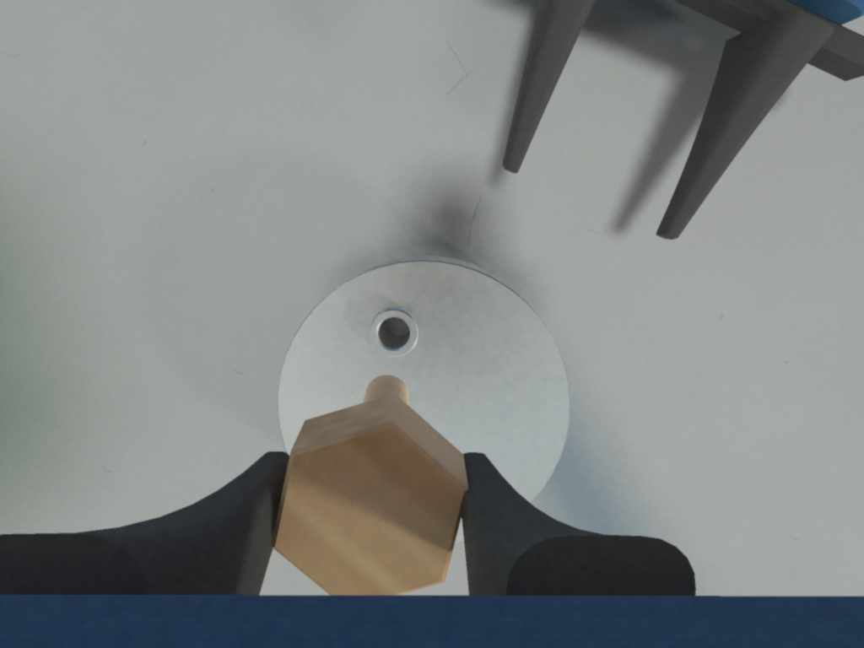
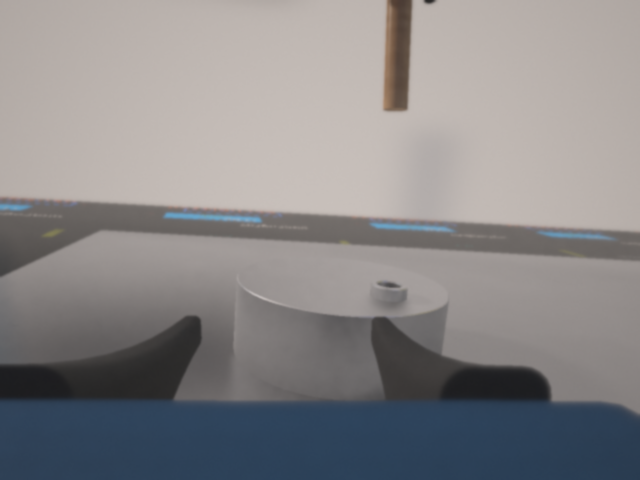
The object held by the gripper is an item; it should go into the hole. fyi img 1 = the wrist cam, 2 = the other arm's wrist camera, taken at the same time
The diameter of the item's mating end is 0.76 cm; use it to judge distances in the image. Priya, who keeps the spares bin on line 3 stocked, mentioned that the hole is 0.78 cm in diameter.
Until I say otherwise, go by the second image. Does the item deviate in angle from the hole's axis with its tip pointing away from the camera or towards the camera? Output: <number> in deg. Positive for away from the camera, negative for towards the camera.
-2

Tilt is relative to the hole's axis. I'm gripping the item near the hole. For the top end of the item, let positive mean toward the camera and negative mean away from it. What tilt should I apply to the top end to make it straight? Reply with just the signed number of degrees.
2

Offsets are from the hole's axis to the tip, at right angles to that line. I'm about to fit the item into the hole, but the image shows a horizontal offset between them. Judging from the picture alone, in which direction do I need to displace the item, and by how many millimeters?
Right, 4 mm.

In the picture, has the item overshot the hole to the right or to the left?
It has overshot to the left.

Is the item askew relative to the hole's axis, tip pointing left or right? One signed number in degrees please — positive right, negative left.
4

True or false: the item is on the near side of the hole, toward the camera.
False

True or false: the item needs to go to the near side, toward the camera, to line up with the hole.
True
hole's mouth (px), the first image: (393, 333)
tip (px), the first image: (386, 396)
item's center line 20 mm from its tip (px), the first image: (381, 434)
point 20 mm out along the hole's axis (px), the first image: (387, 346)
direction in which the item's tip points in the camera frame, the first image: [-0.02, -0.19, 0.98]
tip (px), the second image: (395, 109)
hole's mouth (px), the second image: (389, 284)
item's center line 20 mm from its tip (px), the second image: (398, 41)
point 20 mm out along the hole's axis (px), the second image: (396, 223)
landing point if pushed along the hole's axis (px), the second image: (377, 281)
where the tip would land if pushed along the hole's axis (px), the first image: (405, 345)

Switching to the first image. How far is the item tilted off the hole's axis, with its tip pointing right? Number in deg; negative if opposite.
-2

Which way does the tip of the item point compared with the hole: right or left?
Left

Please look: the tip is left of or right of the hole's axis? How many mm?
3 mm right

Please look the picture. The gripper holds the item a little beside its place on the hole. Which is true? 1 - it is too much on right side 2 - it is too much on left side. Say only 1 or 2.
1

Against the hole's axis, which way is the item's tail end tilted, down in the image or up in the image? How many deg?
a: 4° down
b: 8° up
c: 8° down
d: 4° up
a
